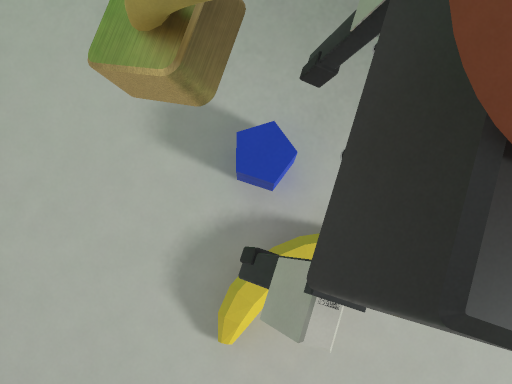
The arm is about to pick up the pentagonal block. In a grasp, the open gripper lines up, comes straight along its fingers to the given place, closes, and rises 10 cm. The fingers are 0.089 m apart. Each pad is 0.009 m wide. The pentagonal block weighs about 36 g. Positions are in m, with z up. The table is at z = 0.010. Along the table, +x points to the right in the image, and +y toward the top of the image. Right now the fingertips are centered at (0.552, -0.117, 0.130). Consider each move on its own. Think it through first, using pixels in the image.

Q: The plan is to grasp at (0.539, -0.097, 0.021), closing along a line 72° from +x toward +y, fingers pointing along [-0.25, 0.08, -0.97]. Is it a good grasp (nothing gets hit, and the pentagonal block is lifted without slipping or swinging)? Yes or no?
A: Open fingertips: (236, 229) and (273, 115)
Their height above the table: 0.011 m
Way in: clear.
The fingers overlap it by 0.022 m from their tips.
Width at the pads: 0.041 m
Once gripped, the pads press on it head-on.
Weight: about 36 g
Center of mass: (263, 157)
The pads can hold that.
Answer: Yes

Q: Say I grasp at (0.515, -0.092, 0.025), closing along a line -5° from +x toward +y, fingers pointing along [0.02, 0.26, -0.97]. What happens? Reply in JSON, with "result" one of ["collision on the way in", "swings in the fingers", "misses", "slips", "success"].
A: Open fingertips: (159, 159) and (283, 169)
Their height above the table: 0.015 m
Way in: a finger hits the pentagonal block at (285, 168).
Answer: {"result": "collision on the way in"}

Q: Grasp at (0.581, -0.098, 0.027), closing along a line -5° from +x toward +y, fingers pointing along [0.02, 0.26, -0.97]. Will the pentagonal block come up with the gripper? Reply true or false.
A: Open fingertips: (251, 166) and (376, 176)
Their height above the table: 0.017 m
Way in: a finger hits the pentagonal block at (249, 175).
Answer: false

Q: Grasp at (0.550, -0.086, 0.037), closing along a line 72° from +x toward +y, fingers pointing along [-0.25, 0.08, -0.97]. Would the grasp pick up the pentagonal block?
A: Open fingertips: (251, 211) and (290, 94)
Their height above the table: 0.027 m
Way in: clear.
The fingers overlap it by 0.005 m from their tips.
Width at the pads: 0.041 m
Once gripped, the pads press on it about 20° from head-on.
Weight: about 36 g
Center of mass: (263, 157)
The pads can hold that.
Answer: Yes

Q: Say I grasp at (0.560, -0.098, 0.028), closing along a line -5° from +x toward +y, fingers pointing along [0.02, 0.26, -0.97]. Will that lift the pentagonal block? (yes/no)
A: Open fingertips: (221, 165) and (346, 175)
Their height above the table: 0.018 m
Way in: clear.
The fingers overlap it by 0.014 m from their tips.
Width at the pads: 0.035 m
Once gripped, the pads press on it about 20° from head-on.
Weight: about 36 g
Center of mass: (263, 157)
The pads can hold that.
Answer: yes

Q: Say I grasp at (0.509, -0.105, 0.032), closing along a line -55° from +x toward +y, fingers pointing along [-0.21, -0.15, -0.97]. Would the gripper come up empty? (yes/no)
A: Open fingertips: (177, 129) and (248, 232)
Their height above the table: 0.022 m
Way in: clear.
Between the pads: nothing. They close 0.009 m to the side of it.
Answer: yes
